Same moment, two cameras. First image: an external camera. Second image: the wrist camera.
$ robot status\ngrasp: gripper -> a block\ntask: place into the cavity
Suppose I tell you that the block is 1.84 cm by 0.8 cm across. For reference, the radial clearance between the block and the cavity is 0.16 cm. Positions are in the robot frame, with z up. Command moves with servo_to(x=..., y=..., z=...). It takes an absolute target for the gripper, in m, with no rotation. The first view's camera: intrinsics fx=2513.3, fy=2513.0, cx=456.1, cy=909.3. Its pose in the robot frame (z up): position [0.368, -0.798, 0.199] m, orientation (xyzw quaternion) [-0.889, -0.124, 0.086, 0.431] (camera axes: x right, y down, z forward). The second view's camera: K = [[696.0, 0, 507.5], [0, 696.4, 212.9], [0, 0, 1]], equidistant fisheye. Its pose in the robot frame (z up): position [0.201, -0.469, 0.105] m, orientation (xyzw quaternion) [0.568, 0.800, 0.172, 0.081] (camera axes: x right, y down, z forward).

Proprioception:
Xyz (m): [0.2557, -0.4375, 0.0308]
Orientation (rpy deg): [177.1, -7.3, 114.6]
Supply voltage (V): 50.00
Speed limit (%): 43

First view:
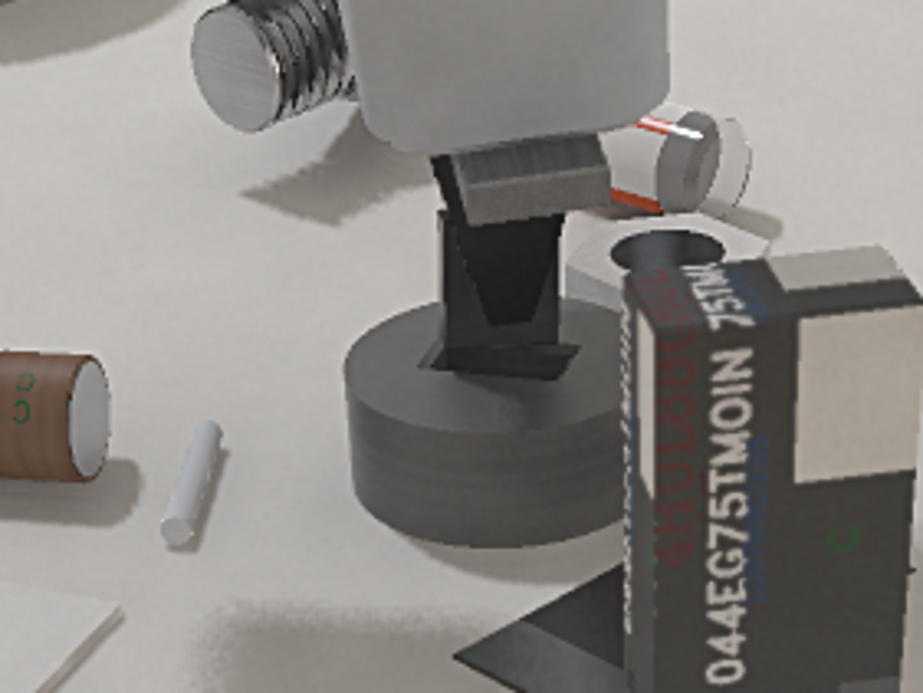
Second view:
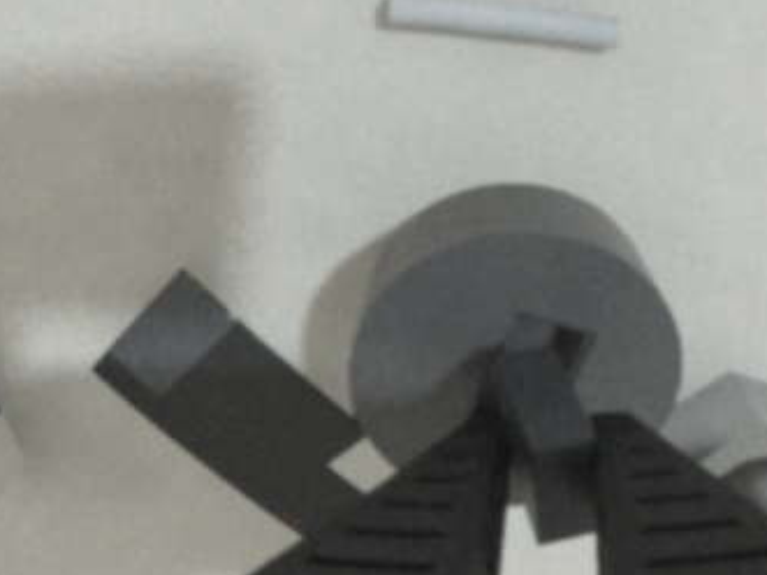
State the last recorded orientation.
[177.1, -7.3, 114.6]
